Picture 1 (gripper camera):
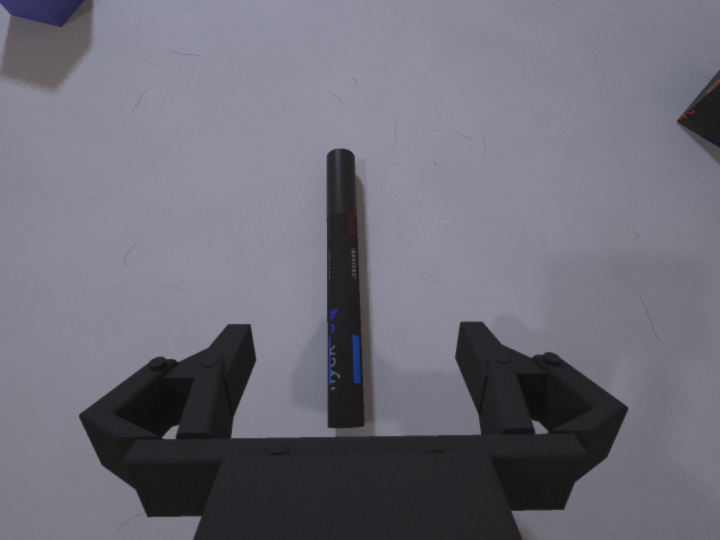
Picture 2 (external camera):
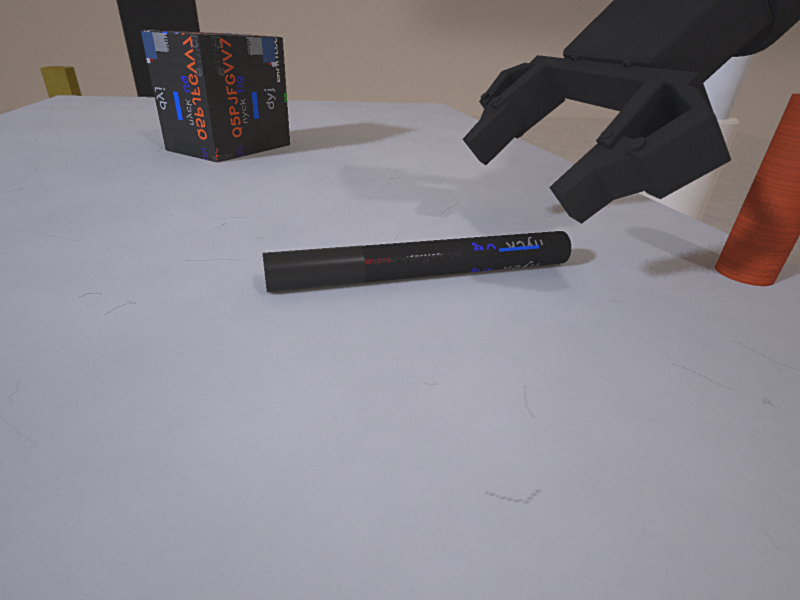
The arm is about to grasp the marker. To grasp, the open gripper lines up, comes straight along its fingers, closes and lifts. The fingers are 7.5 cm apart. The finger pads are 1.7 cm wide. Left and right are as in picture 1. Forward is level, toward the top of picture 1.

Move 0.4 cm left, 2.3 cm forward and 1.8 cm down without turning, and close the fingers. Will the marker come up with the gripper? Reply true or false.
false

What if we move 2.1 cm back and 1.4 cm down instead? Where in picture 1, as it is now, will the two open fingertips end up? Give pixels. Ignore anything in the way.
[258, 403] and [452, 401]

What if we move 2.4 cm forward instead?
[260, 280] and [451, 278]

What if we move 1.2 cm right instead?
[286, 343] and [490, 340]
